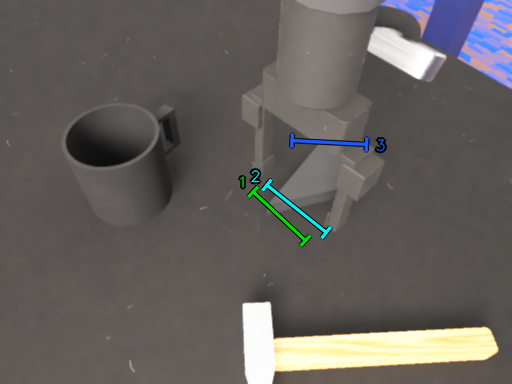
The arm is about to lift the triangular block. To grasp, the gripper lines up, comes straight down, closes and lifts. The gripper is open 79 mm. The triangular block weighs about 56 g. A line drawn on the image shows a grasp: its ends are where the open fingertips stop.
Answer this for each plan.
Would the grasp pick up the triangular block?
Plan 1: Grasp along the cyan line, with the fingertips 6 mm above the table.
Yes
